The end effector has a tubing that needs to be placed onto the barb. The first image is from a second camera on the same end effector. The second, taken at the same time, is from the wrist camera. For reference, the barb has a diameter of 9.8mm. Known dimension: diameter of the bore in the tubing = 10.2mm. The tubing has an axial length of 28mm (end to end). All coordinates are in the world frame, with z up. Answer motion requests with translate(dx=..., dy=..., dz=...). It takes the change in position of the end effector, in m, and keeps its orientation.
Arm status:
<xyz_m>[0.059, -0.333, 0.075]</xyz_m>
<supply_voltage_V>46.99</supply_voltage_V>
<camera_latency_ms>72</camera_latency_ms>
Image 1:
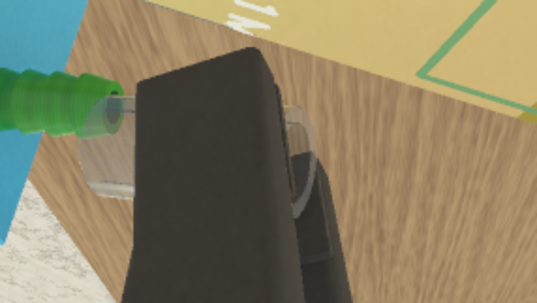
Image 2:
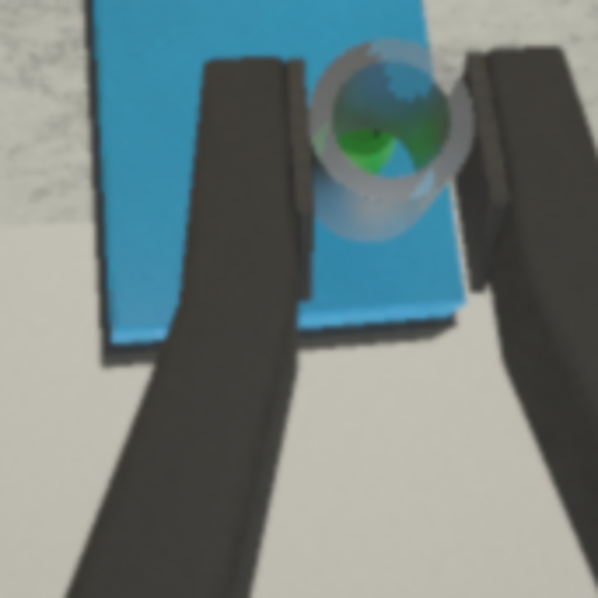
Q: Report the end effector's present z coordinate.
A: 0.075 m
